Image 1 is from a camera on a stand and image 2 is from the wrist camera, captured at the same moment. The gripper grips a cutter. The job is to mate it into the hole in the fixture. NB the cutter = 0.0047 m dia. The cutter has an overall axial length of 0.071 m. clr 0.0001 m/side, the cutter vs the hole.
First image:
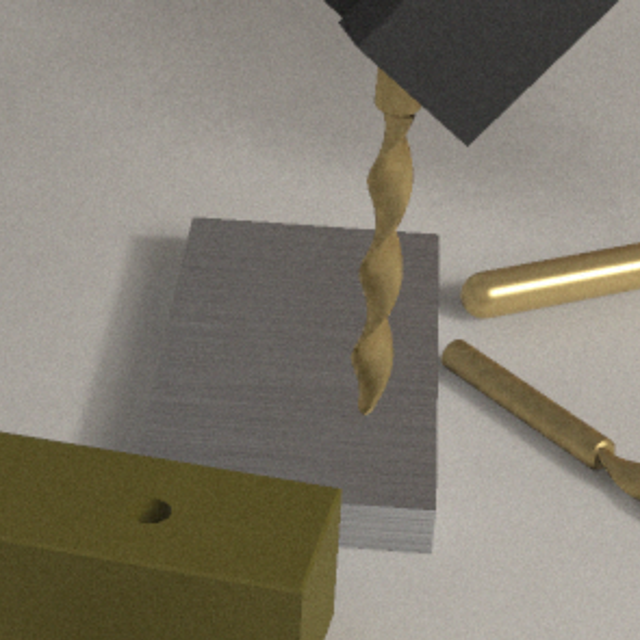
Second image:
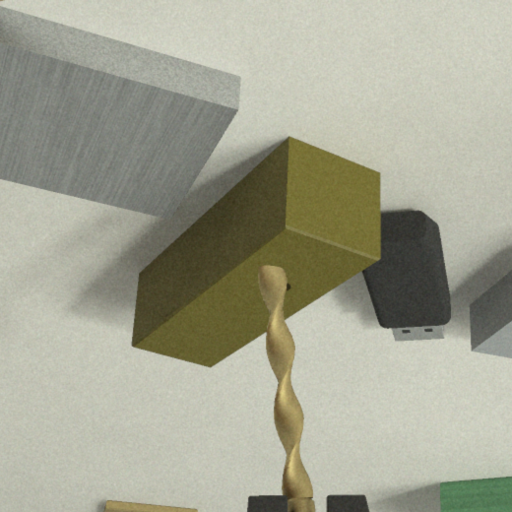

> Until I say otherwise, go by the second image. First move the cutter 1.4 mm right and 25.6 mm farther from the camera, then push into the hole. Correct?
No. Swing the cutter's back end 9° left and 2° closer to the camera, pivoting on its leading end. Then make that move, and guide it straight in.
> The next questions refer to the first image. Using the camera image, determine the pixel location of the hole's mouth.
[149, 510]
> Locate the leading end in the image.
[367, 401]
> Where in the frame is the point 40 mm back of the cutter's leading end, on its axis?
[398, 98]
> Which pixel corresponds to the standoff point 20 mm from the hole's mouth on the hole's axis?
[150, 357]
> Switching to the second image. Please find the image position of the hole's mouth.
[278, 286]
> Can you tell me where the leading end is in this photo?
[271, 268]
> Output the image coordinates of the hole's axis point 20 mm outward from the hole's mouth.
[273, 382]
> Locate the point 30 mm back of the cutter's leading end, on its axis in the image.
[291, 443]
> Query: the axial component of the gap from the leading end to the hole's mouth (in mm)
9.9 mm
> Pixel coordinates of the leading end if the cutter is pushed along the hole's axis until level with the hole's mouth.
[273, 217]
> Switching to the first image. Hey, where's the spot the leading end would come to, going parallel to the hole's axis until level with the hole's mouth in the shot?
[361, 473]
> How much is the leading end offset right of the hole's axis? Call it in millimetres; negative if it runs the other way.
+24.0
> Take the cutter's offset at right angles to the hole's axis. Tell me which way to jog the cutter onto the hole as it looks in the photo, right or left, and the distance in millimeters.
Left, 24.0 millimeters
